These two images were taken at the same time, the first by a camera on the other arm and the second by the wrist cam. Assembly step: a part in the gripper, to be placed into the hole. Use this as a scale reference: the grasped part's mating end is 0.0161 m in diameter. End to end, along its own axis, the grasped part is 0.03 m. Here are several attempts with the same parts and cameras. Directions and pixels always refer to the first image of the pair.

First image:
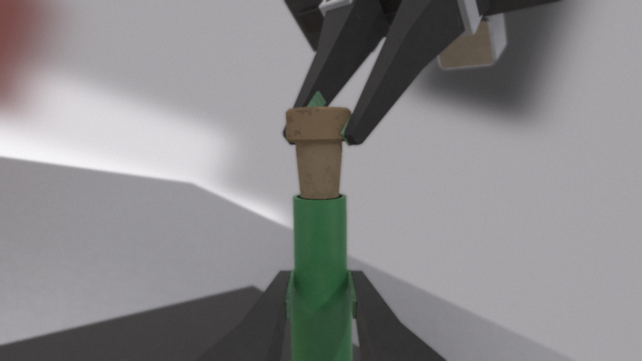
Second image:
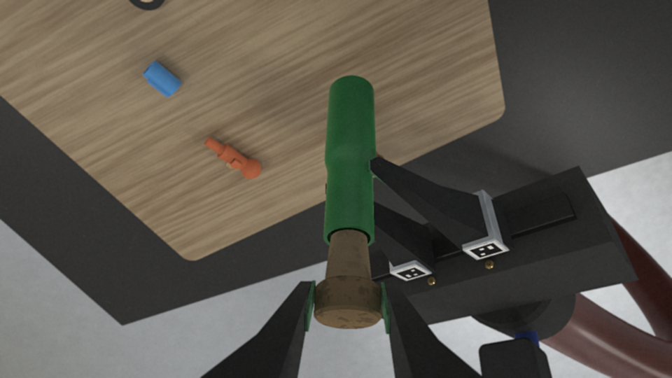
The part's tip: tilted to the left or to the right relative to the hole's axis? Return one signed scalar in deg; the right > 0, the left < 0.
0
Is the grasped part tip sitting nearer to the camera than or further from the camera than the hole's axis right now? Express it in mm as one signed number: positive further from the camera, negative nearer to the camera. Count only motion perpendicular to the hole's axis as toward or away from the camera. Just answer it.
0.0
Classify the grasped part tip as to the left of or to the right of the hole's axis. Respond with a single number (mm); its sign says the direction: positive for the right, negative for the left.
0.0

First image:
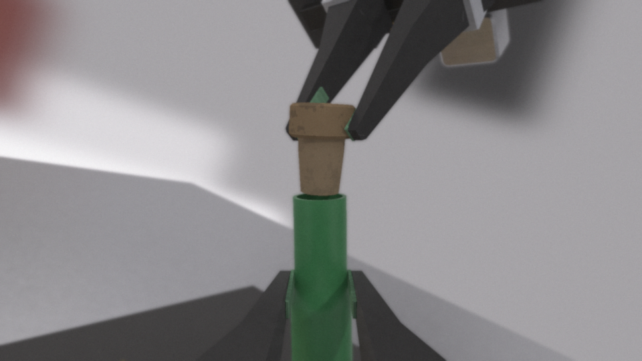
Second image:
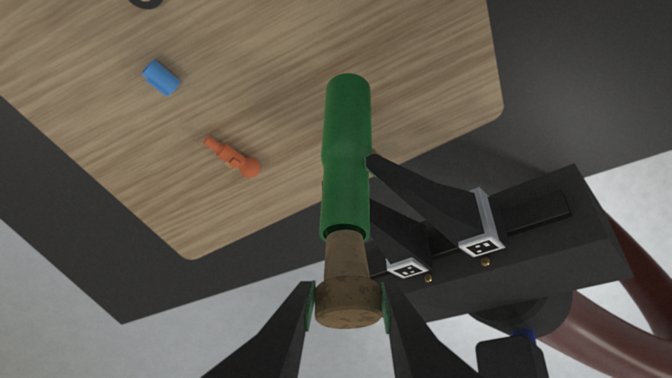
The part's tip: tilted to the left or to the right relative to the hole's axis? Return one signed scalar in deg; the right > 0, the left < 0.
-3
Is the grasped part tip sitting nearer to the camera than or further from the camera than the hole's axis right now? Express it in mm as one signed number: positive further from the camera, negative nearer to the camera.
0.0
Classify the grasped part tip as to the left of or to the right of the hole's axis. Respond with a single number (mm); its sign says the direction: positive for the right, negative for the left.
0.0

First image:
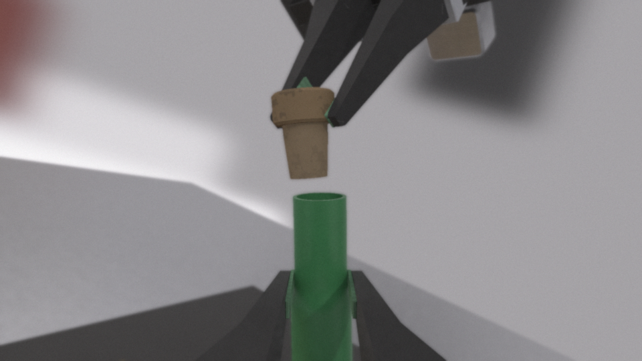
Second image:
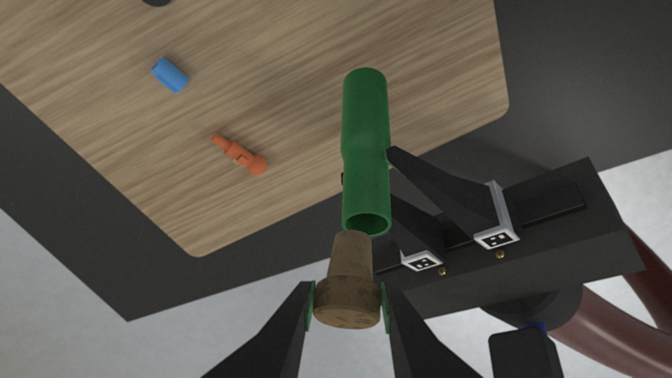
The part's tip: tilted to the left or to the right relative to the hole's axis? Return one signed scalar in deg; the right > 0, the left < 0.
3
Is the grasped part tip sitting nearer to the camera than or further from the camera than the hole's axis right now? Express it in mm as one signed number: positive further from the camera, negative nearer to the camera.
3.4
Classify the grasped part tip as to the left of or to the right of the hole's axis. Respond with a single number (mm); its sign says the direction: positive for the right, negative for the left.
-3.7

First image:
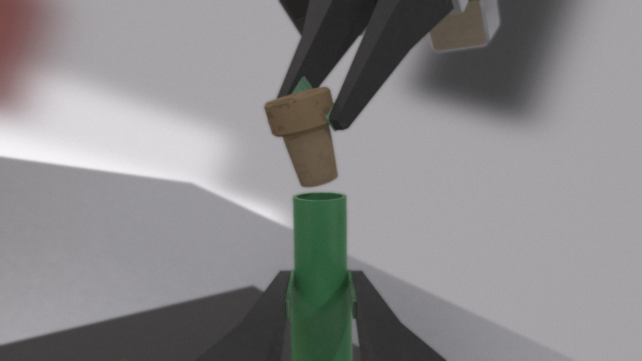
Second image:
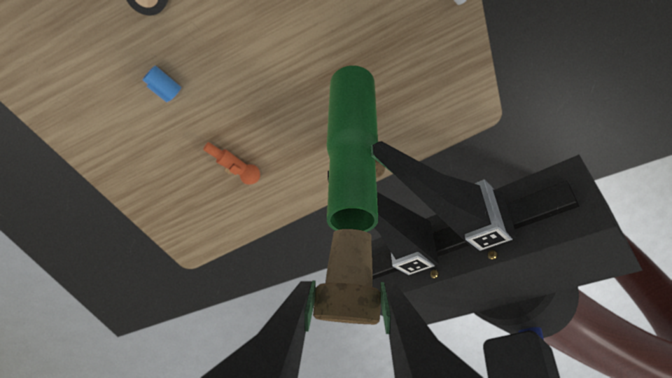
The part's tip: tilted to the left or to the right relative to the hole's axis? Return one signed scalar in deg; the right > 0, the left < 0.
14
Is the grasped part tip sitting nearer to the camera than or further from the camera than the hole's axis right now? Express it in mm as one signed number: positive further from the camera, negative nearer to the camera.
-0.1
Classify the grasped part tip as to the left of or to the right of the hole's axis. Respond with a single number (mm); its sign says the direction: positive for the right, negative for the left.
-0.1

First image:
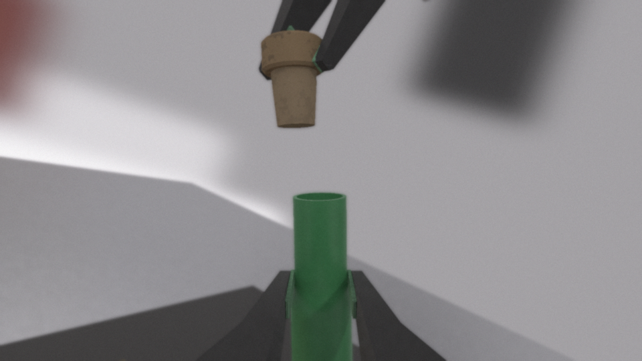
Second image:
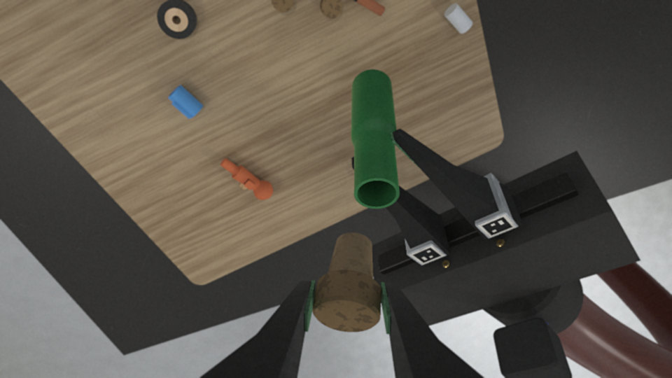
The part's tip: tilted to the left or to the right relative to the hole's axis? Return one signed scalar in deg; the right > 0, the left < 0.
1
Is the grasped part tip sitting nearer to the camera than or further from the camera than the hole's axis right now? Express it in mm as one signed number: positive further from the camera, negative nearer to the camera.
5.2
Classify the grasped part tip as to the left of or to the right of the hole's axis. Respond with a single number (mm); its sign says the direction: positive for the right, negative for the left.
-7.9
